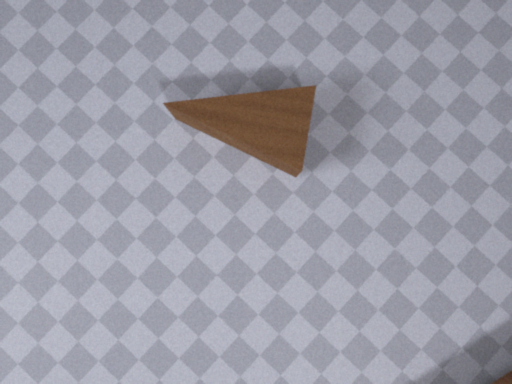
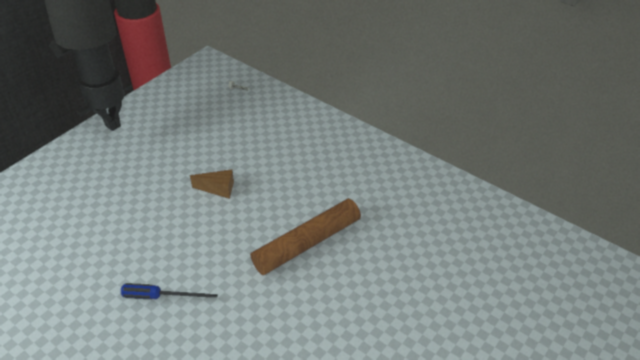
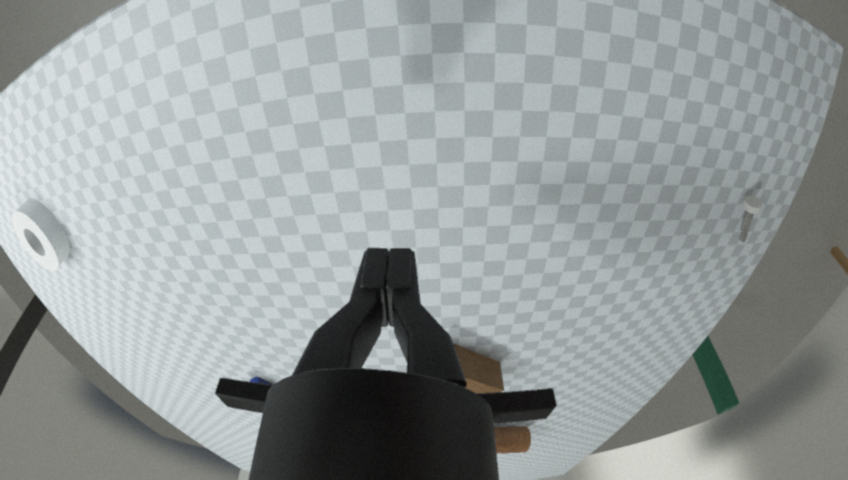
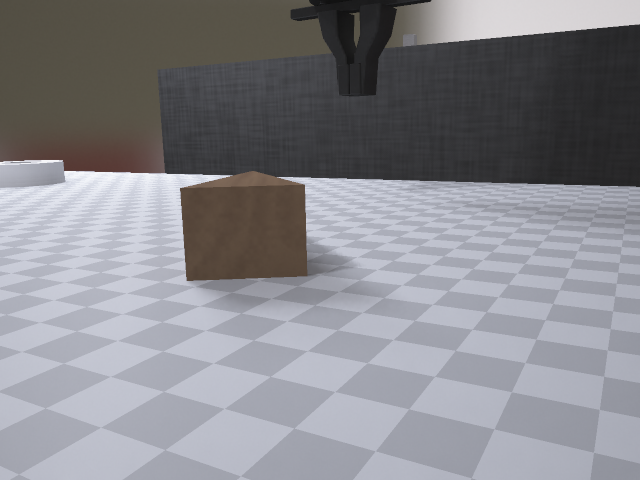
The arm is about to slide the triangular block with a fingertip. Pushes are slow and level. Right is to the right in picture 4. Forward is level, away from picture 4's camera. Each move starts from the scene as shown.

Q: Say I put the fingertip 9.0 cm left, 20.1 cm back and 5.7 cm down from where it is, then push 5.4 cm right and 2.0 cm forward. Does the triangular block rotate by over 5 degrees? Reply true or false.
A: true

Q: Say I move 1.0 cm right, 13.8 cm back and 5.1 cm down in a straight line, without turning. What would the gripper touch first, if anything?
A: Nothing

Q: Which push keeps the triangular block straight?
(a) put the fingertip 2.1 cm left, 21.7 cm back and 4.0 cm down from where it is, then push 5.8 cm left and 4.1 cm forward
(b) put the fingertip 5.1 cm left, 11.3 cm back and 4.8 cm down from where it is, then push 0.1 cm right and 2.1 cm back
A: (b)

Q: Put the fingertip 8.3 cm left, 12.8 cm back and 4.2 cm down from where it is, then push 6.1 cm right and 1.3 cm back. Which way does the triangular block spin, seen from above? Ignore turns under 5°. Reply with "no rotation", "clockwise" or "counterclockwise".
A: clockwise

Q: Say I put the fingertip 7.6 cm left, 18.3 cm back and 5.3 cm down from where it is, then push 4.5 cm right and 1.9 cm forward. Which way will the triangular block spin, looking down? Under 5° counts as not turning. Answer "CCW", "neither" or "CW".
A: CCW

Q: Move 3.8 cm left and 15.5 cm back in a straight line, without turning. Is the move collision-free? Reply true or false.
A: true

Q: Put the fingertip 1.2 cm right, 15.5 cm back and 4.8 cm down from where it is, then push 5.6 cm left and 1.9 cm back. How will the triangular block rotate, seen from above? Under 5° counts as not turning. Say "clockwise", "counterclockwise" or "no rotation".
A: clockwise

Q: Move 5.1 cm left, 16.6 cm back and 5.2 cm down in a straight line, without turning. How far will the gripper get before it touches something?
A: About 13.7 cm

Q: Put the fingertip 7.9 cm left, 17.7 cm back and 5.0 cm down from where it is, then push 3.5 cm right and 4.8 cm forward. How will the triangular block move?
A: It slides, and turns clockwise by about 20° (seen from above).

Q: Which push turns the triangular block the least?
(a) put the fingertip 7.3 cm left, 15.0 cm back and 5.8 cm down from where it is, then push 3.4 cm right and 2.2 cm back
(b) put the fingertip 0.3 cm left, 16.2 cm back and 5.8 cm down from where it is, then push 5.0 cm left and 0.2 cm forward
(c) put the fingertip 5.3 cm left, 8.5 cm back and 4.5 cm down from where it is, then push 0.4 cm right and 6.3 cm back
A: (c)
